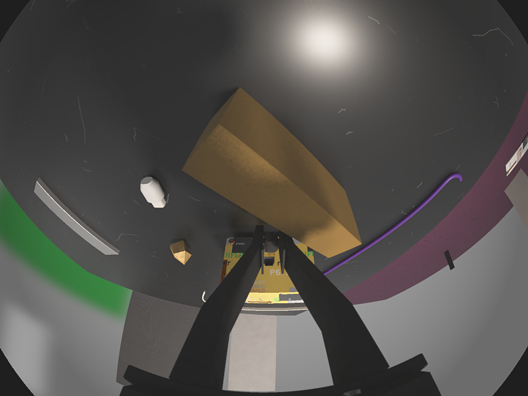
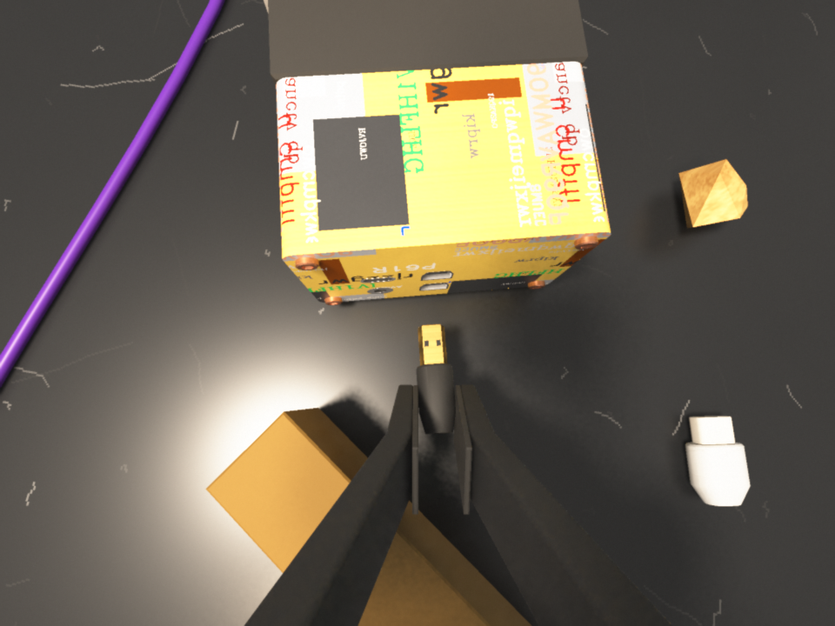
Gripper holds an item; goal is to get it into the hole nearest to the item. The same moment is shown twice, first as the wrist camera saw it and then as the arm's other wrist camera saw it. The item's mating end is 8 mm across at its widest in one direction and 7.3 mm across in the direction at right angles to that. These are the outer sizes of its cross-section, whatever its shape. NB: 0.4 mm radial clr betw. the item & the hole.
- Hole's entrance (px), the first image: [269, 261]
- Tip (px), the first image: [271, 252]
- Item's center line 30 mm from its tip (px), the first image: [270, 237]
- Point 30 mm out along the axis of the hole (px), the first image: [266, 245]
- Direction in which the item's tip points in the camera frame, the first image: [0.07, 0.61, 0.79]
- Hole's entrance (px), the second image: [437, 275]
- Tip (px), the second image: [430, 327]
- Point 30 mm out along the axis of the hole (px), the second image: [447, 373]
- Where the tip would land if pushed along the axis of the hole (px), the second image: [426, 277]
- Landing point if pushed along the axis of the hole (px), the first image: [272, 259]
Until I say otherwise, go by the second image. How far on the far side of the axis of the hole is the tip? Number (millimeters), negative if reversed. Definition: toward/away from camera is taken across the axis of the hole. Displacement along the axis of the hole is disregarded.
1.1
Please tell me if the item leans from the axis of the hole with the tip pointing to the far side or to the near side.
Far side
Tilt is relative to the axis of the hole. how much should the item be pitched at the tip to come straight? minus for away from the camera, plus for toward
+6°
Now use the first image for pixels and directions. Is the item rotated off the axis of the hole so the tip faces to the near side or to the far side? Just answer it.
Far side
